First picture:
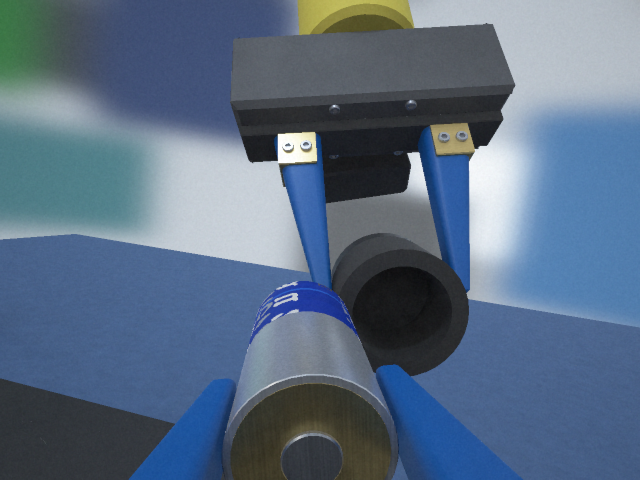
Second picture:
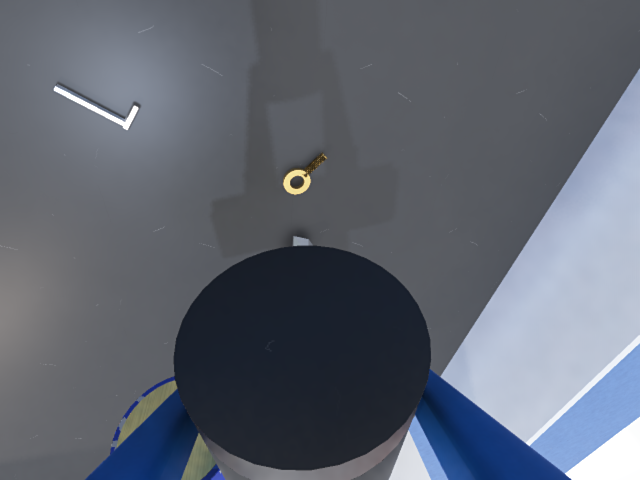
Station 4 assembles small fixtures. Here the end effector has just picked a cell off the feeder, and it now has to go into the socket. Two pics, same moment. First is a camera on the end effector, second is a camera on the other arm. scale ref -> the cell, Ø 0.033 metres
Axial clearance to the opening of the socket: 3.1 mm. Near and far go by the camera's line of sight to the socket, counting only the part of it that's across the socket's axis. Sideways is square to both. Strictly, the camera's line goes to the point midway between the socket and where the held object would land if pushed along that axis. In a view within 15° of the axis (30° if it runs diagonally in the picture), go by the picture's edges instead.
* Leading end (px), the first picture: (302, 326)
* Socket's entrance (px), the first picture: (402, 315)
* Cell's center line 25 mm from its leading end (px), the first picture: (305, 362)
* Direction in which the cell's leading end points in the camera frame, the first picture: [-0.07, -0.17, 0.98]
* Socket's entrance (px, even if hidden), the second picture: (308, 417)
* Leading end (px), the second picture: (175, 430)
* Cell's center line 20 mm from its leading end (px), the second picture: (196, 456)
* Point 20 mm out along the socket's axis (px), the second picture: (309, 445)
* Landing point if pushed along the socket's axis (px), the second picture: (172, 426)
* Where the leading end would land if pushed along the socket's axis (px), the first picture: (303, 323)

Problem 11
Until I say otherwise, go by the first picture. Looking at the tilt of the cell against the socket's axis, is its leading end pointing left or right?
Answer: Left

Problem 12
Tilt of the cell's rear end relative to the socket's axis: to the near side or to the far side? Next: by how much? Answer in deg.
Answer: 1° to the far side
